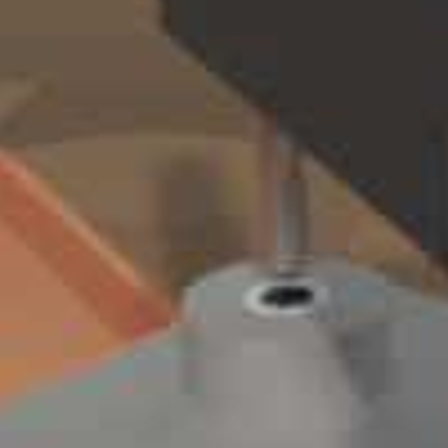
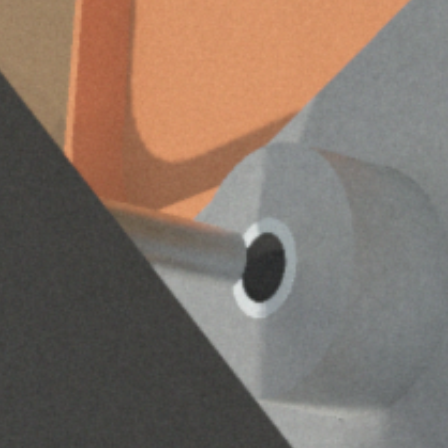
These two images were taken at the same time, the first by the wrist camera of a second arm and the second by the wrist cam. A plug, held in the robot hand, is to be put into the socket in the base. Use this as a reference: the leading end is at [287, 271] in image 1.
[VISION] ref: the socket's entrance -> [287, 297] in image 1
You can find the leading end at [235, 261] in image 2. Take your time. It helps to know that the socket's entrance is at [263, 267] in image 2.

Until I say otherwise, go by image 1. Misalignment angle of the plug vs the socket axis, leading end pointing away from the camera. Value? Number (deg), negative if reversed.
0.1
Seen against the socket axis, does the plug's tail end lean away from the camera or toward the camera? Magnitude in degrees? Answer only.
toward, 0.1°
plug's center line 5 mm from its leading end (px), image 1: [284, 213]
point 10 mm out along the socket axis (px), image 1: [280, 180]
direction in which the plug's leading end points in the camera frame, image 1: [0.08, 0.89, 0.45]
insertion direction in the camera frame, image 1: [0.08, 0.89, 0.45]
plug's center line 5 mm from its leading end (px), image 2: [169, 245]
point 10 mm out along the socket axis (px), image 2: [130, 236]
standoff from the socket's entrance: 2.2 mm
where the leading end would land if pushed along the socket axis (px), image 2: [264, 268]
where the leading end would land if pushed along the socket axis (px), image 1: [289, 297]
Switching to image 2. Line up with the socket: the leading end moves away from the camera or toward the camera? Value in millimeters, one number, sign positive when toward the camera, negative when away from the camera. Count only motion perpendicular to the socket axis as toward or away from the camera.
-0.2
